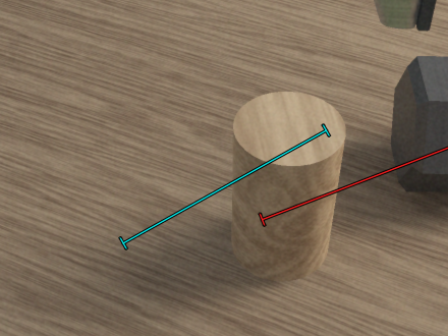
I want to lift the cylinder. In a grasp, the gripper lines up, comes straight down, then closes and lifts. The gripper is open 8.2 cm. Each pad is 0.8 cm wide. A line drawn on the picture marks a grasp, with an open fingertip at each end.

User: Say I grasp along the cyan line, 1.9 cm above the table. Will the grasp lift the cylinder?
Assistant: No
